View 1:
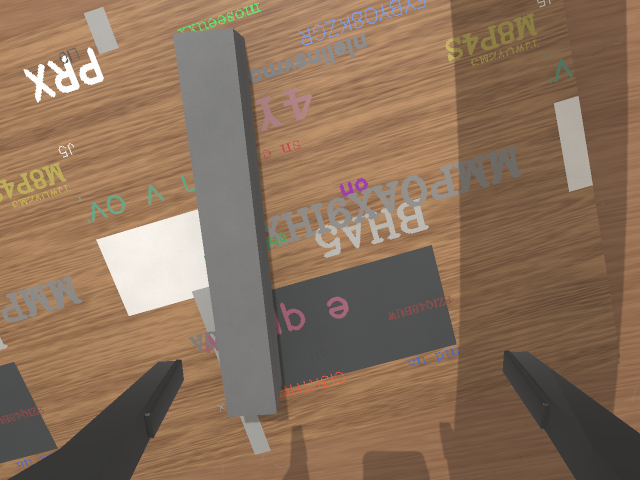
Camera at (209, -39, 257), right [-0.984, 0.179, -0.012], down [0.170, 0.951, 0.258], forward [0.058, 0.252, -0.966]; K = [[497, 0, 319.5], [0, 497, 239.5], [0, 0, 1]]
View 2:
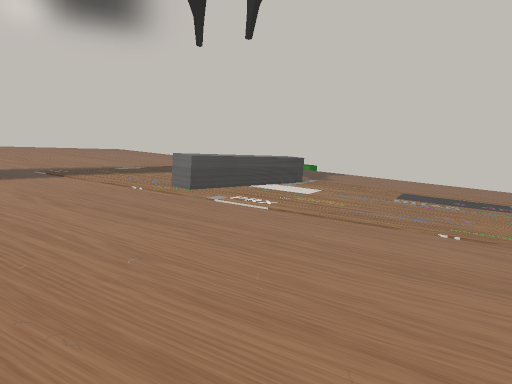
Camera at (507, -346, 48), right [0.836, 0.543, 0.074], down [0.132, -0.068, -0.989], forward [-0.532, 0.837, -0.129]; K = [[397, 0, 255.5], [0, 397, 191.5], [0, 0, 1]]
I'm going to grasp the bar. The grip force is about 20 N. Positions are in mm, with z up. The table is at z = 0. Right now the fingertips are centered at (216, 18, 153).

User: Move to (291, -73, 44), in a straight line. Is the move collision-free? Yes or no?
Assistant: Yes

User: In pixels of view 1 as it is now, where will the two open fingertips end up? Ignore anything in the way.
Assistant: (24, 63) and (204, 56)

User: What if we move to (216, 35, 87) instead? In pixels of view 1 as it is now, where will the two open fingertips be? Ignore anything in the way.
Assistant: (244, 318) and (444, 312)

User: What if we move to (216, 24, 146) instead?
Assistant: (197, 372) and (493, 364)

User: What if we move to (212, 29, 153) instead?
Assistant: (208, 408) and (521, 401)

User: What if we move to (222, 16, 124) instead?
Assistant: (187, 315) and (443, 308)
